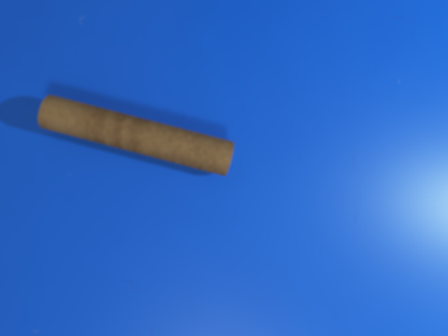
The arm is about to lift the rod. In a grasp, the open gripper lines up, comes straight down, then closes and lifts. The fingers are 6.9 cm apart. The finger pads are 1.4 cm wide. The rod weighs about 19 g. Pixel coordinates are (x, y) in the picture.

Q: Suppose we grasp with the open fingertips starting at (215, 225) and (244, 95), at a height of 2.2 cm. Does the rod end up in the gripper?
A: No
